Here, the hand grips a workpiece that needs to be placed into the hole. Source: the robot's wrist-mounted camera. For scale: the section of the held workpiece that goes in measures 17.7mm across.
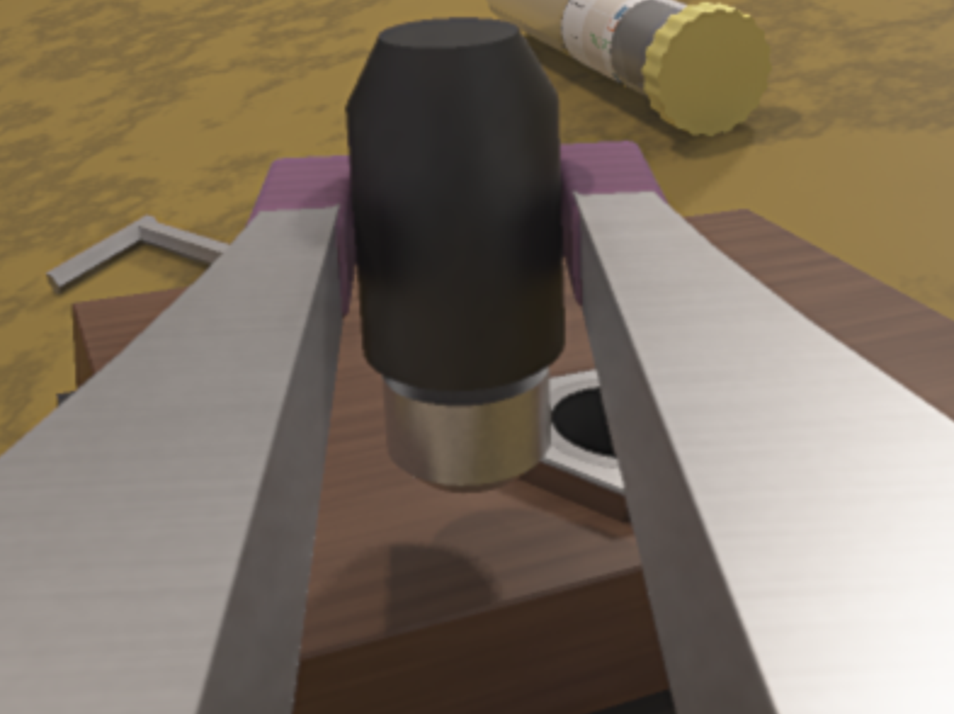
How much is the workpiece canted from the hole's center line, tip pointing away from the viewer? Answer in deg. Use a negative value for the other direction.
1
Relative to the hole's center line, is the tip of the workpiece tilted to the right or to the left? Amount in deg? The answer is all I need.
Right, 4°
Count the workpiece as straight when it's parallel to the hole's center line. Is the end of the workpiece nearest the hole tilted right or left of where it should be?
right
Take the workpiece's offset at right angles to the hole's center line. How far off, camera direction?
19.5 mm too close to the camera.
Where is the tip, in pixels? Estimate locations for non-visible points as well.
[469, 460]
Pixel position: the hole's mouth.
[623, 421]
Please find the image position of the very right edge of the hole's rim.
[697, 426]
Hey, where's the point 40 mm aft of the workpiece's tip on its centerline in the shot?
[451, 102]
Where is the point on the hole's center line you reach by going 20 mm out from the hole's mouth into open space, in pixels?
[632, 268]
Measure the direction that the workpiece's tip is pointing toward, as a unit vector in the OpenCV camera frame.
[0.05, 0.97, 0.24]
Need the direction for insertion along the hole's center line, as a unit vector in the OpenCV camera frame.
[-0.02, 0.97, 0.24]
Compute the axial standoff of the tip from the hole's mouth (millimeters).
4.9 mm
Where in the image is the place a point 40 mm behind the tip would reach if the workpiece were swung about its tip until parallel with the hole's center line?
[479, 101]
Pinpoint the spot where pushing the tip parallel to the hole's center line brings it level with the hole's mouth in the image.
[468, 501]
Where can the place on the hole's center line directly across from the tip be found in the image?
[625, 384]
